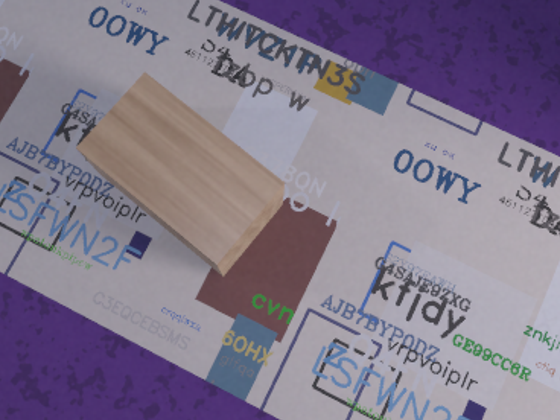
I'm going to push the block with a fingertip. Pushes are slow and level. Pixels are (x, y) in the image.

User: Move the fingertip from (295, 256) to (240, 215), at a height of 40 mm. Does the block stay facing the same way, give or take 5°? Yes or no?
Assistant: Yes

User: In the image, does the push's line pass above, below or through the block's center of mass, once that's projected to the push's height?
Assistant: Through it

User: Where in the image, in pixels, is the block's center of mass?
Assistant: (185, 178)

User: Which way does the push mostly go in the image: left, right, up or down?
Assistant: left
